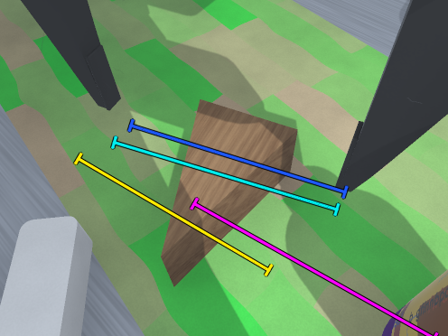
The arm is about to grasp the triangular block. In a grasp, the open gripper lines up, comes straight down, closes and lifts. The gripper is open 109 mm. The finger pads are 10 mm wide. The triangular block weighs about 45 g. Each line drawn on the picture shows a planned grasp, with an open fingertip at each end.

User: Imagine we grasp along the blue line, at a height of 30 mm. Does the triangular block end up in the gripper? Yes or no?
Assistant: Yes
